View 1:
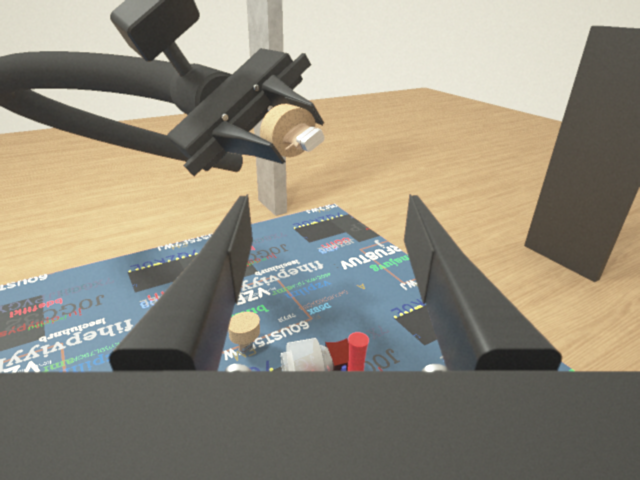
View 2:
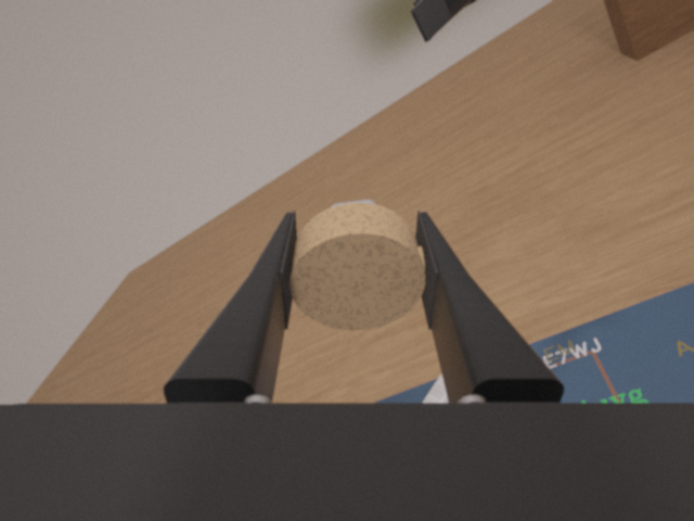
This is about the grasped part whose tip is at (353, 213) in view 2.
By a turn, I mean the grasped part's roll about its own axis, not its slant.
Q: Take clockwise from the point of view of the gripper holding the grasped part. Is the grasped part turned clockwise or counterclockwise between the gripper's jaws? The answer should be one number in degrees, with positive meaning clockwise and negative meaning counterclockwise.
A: -8
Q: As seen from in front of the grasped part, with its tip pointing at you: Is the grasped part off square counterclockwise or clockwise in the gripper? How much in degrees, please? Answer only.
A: Clockwise, 8°
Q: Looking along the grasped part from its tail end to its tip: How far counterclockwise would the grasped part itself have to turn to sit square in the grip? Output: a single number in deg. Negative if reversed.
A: -8
